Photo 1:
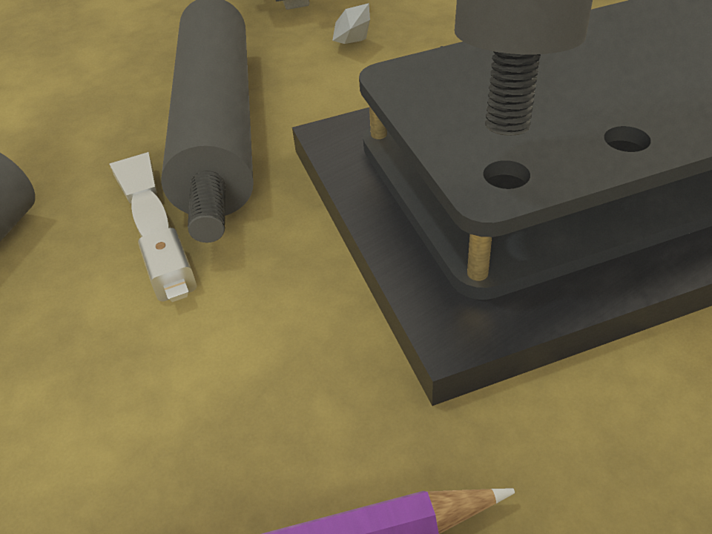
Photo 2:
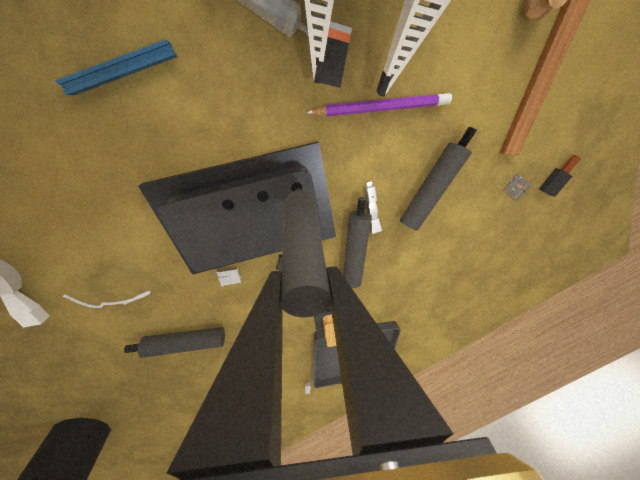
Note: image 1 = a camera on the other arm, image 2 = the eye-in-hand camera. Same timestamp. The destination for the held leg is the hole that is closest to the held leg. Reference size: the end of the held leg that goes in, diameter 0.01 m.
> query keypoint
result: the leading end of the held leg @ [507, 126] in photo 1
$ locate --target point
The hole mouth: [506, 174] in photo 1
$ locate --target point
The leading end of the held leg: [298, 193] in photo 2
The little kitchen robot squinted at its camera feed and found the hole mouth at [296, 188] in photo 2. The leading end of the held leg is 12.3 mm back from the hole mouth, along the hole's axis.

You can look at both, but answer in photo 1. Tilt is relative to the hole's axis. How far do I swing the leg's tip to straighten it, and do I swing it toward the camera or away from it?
10°, away from the camera
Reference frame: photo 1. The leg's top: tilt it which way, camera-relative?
Toward the camera.
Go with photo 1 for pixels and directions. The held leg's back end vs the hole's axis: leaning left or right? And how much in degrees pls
right, 1 degree
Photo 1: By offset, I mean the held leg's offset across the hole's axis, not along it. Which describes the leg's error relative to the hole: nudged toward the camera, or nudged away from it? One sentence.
It's nudged away from the camera.
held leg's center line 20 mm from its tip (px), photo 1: [518, 35]
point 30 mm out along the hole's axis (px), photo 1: [520, 54]
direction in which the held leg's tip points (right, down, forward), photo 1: [0.01, 0.81, 0.59]
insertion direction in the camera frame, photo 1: [0.07, 0.70, 0.71]
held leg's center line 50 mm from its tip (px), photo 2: [301, 225]
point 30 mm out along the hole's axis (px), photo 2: [300, 198]
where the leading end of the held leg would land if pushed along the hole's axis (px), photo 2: [297, 189]
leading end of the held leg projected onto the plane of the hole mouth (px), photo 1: [502, 171]
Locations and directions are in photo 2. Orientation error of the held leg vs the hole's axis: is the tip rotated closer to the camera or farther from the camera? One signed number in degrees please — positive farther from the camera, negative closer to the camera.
-7
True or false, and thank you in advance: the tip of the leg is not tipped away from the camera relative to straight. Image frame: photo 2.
True
